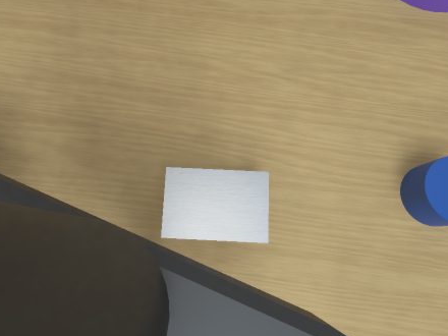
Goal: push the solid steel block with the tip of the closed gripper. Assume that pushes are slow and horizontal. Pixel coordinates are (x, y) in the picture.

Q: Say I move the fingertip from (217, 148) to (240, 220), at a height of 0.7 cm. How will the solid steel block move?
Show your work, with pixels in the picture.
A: In the picture, it goes mostly down.
The center of mass is at (215, 206).
The push's line passes right of the center of mass.
Pushing down, right of the center of mass, turns it clockwise.
Answer: It slides, and turns clockwise by about 45° (seen from above).
